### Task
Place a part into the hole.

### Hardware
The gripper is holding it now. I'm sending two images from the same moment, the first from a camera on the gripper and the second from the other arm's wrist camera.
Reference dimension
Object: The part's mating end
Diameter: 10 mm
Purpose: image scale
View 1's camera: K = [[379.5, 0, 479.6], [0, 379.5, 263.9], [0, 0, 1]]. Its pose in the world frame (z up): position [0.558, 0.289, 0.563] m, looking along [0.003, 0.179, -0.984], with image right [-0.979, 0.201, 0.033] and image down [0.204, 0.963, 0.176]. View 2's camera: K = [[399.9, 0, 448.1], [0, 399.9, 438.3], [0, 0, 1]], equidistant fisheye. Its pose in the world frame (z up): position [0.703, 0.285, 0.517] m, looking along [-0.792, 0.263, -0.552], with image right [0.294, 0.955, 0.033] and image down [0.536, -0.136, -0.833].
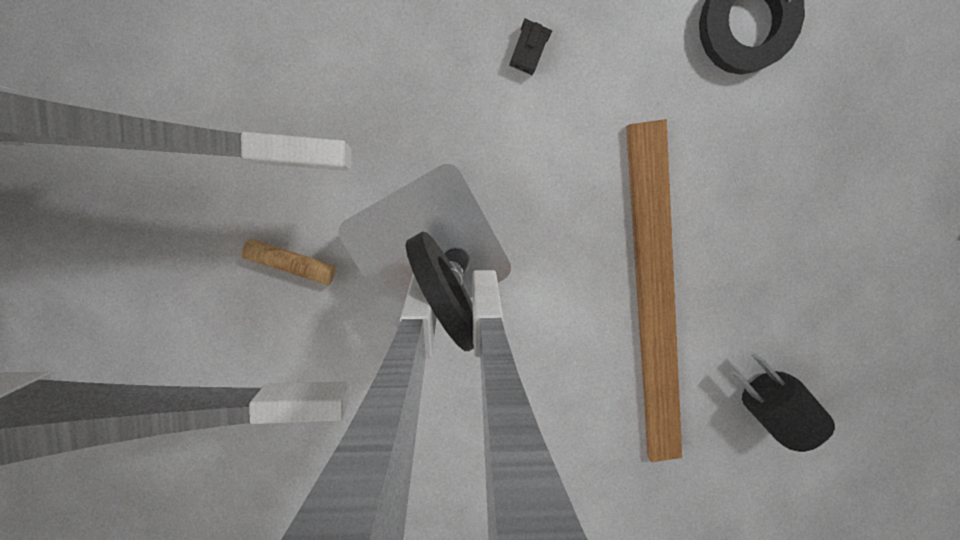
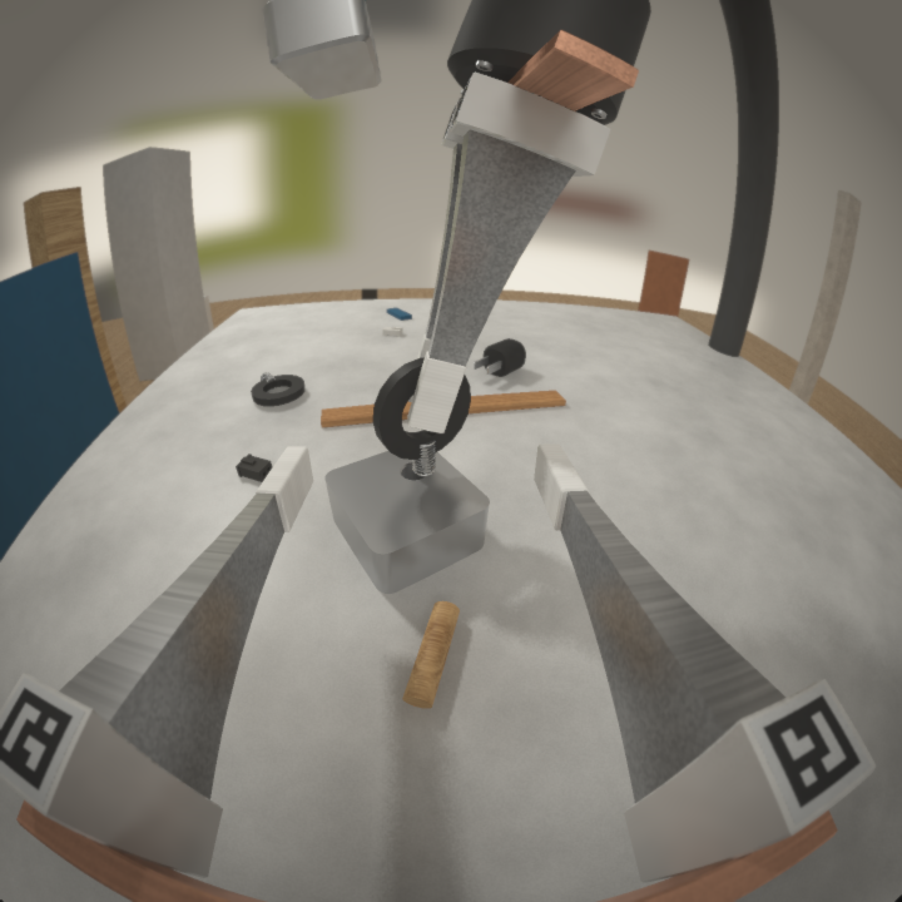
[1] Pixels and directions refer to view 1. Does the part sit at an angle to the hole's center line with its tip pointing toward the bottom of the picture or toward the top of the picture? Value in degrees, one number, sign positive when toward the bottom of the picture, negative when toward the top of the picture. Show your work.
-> Tip at (450, 272)
50 mm back along its center line: (443, 308)
If it were straight, that would be at (443, 308)
The difference has a component of 0.0 px toward the bottom of the picture
At about 3.46 px/mm, that's 0.0 / 3.46 = 0.0 mm
Its back end leans asin(0.0 / 50) = 0° that way
Answer: 0

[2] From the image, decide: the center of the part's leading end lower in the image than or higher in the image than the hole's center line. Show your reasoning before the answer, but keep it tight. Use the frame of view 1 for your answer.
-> Tip at (450, 272), hole at (455, 261)
Gap along the axis ≈ 2.0 mm
Pushed straight in, it lands at (451, 271)
Its miss has a component of 10.0 px toward the bottom of the picture
Scale that way ≈ 2.38 px/mm
Offset = 10.0 / 2.38 = 4.2 mm
Answer: Lower
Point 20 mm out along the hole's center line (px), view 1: (453, 271)
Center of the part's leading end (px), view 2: (424, 469)
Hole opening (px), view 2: (414, 471)
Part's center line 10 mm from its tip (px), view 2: (423, 450)
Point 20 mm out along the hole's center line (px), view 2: (413, 432)
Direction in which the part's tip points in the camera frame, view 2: [-0.03, 0.83, 0.55]
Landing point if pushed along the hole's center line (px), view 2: (424, 473)

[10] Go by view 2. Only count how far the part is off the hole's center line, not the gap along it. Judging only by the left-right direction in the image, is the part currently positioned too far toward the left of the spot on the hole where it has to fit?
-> No

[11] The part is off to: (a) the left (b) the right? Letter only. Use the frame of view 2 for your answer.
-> b
